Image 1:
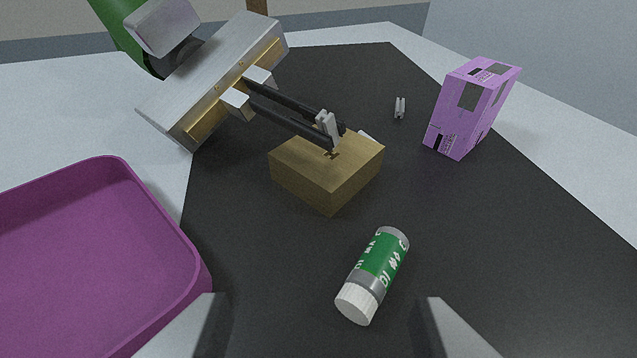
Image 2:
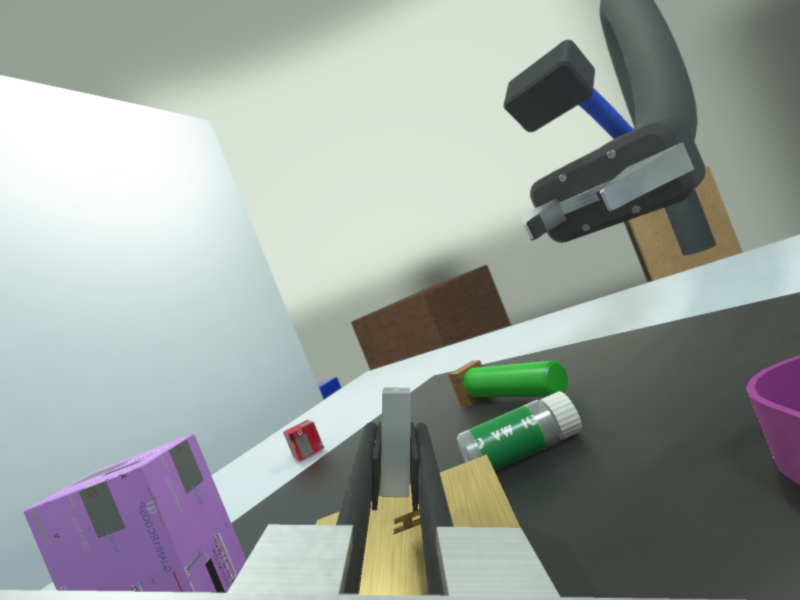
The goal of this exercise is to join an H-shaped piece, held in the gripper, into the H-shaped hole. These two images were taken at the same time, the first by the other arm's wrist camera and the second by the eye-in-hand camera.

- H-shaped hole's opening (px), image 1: (331, 154)
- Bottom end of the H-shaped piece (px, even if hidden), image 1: (332, 143)
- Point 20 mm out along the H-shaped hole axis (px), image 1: (332, 135)
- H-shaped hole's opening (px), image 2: (407, 521)
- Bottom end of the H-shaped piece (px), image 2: (395, 492)
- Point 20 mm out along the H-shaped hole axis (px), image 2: (386, 471)
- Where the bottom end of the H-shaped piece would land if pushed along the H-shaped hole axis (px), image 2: (407, 521)
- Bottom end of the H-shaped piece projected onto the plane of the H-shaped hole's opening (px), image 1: (331, 154)
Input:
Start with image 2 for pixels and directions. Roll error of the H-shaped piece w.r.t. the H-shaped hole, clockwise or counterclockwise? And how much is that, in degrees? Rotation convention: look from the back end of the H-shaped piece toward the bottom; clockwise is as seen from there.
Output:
Counterclockwise, 2°
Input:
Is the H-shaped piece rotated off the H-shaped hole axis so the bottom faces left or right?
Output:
Left
